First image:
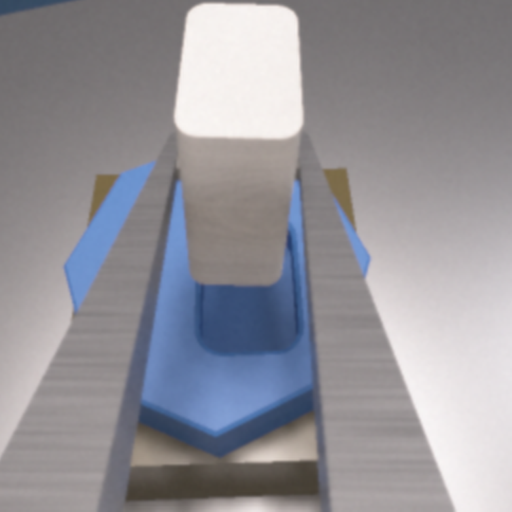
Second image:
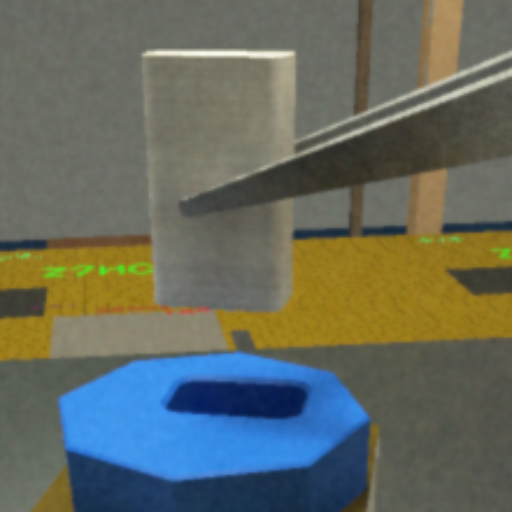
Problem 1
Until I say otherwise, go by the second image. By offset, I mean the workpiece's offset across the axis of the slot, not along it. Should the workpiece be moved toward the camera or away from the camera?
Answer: away from the camera
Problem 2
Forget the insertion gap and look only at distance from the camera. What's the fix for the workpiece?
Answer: Move it away from the camera.
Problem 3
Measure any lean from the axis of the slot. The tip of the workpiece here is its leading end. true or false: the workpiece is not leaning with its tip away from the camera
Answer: true
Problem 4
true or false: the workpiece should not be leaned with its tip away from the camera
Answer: false
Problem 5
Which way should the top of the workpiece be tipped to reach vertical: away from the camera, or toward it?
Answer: toward
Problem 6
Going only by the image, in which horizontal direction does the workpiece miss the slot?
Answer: Leftward
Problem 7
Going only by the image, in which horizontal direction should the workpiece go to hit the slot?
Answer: Rightward
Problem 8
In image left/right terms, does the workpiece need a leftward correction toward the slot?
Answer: No
